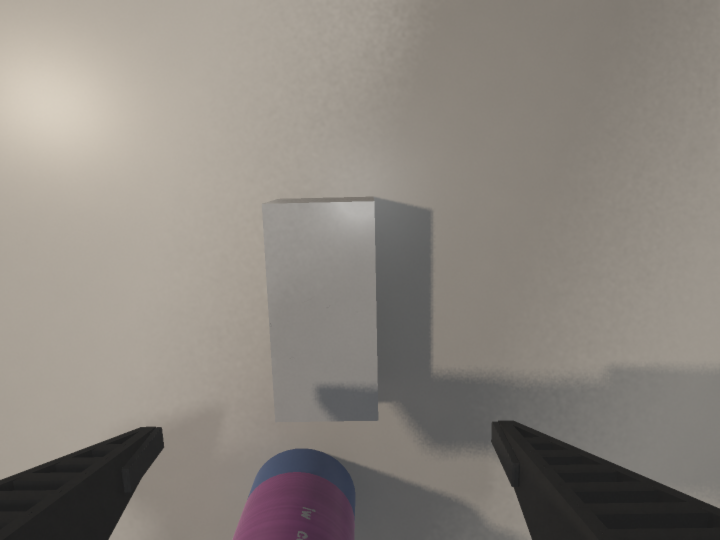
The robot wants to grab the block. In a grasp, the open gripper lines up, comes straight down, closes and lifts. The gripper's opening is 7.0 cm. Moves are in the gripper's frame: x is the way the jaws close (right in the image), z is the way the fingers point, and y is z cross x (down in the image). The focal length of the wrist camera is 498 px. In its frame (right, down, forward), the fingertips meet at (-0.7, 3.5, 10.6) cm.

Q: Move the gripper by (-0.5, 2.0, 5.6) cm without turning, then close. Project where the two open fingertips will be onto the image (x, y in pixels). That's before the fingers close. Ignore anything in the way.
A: (223, 403) and (433, 399)

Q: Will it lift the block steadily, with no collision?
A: Yes.

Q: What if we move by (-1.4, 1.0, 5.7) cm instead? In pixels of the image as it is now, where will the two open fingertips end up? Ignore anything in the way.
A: (193, 373) and (404, 369)

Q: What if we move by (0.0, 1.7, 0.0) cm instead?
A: (171, 505) and (489, 501)

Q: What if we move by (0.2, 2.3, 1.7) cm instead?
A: (206, 482) and (480, 478)

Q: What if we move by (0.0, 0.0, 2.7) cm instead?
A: (206, 384) and (468, 379)

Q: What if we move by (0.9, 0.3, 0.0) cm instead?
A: (207, 447) and (534, 442)
